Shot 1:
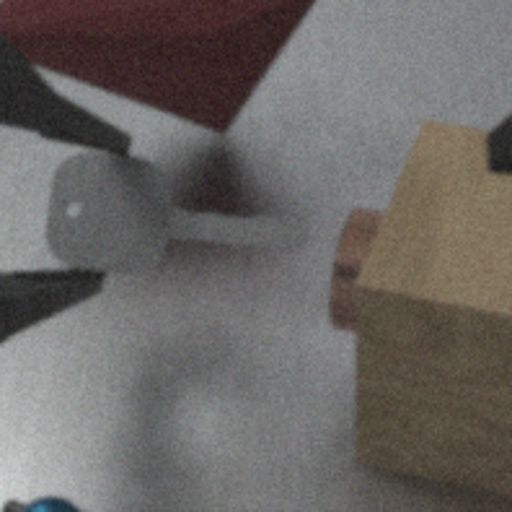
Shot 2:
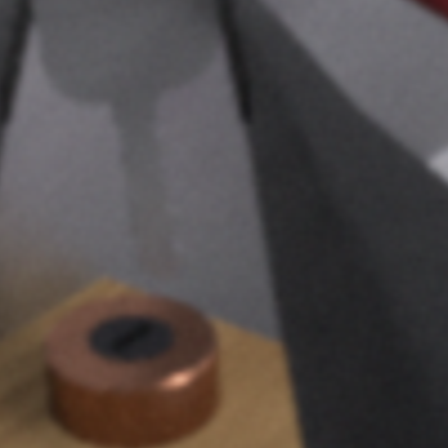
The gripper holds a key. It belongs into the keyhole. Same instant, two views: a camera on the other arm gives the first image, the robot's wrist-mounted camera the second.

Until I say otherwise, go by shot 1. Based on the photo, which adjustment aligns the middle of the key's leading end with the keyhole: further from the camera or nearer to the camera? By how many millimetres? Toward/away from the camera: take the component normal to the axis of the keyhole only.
nearer, 1.1 mm
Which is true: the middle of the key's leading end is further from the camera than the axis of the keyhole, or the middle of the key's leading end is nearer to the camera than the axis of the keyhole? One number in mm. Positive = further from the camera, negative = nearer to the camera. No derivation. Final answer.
1.1
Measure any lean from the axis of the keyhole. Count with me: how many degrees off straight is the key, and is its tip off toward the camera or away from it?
6 degrees, away from the camera.
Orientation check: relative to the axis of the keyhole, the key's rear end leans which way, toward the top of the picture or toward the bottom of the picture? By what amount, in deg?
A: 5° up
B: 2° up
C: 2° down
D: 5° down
D
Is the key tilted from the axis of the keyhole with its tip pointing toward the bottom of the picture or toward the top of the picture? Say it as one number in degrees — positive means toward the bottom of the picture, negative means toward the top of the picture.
-5
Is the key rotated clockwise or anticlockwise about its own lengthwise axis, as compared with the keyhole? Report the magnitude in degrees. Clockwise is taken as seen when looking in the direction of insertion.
Hard to tell from this view: probably between 56° clockwise and 21° clockwise. I'd look again from closer, or from another side.
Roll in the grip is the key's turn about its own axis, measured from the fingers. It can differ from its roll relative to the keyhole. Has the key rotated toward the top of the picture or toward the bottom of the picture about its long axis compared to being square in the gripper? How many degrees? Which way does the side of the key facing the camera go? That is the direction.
Hard to tell from this view: probably between 17° up and 17° down. A closer look or another angle would help.
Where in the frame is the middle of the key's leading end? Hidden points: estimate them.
[309, 233]
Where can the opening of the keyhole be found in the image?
[346, 268]
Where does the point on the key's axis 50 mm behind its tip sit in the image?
[86, 211]
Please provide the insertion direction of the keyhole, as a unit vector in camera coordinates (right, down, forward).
[0.97, 0.20, -0.11]
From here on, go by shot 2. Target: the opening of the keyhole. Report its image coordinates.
[131, 337]
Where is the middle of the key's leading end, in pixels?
[166, 275]
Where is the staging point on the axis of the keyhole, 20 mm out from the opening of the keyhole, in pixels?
[124, 221]
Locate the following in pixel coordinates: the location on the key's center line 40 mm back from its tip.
[130, 43]
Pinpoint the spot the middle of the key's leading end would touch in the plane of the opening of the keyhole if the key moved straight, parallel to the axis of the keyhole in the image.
[168, 331]
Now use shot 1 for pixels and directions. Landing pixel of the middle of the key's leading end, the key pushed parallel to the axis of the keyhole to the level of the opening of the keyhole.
[352, 241]
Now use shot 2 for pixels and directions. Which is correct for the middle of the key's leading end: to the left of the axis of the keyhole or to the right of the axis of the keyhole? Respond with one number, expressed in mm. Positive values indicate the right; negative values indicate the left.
5.9
